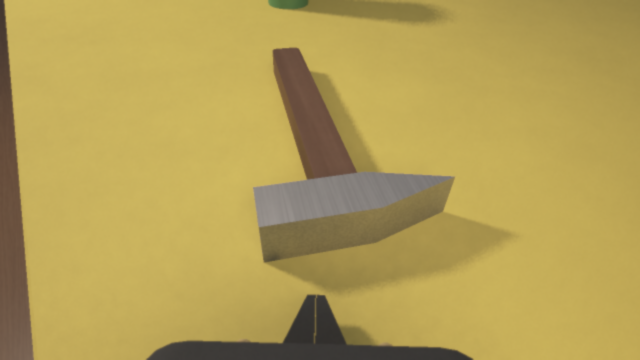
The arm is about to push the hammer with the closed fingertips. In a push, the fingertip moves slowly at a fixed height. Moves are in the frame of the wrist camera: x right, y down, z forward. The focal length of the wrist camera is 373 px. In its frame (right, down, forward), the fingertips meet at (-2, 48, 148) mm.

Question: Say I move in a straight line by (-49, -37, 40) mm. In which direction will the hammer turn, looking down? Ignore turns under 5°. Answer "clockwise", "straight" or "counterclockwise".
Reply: clockwise

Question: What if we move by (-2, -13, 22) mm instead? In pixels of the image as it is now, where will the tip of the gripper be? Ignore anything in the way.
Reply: (311, 255)
